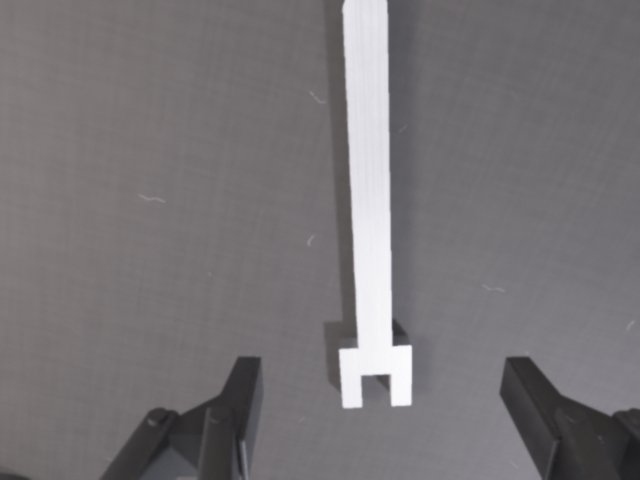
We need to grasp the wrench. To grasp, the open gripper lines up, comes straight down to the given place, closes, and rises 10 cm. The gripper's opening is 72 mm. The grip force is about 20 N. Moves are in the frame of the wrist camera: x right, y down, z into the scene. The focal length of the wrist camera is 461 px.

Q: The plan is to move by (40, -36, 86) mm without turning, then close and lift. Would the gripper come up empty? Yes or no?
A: Yes
